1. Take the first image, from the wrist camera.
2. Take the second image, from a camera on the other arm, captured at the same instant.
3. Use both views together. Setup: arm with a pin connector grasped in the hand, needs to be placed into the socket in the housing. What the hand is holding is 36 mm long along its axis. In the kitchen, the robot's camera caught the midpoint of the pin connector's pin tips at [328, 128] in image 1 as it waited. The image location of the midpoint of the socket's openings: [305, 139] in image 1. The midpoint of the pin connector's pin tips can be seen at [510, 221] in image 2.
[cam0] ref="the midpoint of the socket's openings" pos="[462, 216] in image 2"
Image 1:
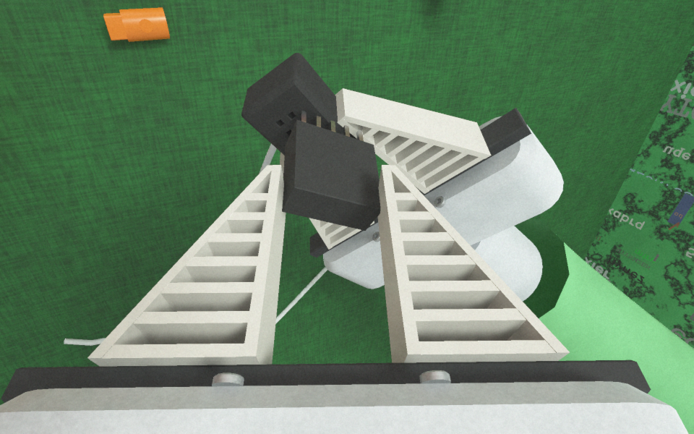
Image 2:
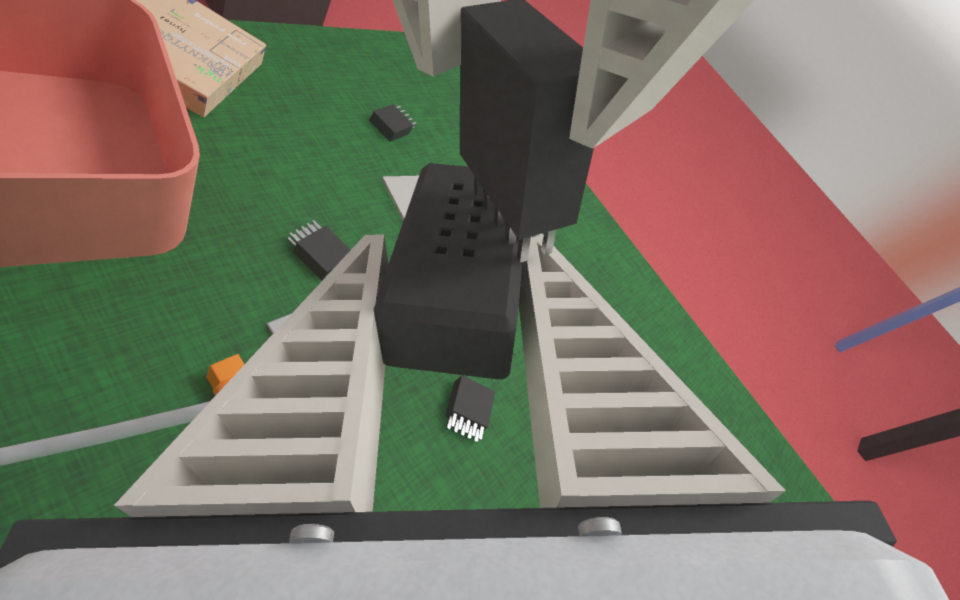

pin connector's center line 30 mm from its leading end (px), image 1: [332, 196]
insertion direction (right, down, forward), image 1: [-0.02, -0.77, 0.64]
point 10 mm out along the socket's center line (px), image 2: [463, 174]
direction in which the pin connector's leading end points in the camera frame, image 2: [-0.02, 0.65, 0.76]
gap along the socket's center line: 0.7 mm
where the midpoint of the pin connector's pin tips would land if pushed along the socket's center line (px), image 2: [510, 223]
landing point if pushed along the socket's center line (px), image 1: [328, 127]
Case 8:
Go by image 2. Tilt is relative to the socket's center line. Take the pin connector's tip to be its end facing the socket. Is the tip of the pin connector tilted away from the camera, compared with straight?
Yes
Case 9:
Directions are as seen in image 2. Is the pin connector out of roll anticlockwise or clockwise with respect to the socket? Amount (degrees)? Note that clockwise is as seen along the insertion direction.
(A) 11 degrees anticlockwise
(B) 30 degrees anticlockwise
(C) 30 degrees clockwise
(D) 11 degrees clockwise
B
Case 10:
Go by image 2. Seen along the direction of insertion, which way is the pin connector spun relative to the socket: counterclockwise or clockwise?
It's spun counterclockwise.
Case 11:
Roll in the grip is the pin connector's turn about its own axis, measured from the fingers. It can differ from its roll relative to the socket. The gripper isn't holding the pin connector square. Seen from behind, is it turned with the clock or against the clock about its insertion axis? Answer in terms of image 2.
It's turned with the clock.
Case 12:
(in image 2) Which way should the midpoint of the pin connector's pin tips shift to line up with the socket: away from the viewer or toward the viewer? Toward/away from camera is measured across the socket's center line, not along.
away
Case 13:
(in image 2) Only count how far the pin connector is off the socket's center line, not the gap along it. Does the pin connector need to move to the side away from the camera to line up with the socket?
Yes
